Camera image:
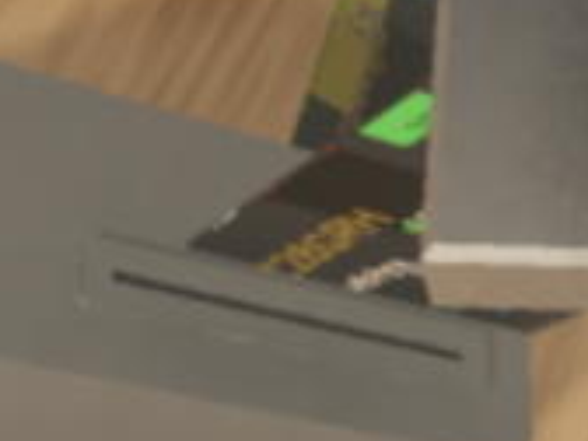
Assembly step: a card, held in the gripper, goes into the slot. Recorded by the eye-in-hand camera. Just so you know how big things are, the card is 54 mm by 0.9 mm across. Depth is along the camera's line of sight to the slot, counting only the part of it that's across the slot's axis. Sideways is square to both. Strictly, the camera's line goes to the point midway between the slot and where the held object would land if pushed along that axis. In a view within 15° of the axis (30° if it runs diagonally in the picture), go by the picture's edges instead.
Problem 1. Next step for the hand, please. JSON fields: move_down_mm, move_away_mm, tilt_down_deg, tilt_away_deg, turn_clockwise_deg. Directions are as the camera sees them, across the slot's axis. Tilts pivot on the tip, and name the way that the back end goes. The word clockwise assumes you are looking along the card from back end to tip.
{"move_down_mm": -3.1, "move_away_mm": -4.0, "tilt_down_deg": -6, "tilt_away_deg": 6, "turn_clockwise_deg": 0}
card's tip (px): (368, 291)
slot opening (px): (300, 317)
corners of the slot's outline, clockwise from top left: (119, 269), (460, 350), (461, 360), (118, 280)
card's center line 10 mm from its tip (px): (404, 272)
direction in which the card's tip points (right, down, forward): [-0.56, 0.21, 0.80]
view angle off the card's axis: 33°
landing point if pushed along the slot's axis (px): (331, 320)
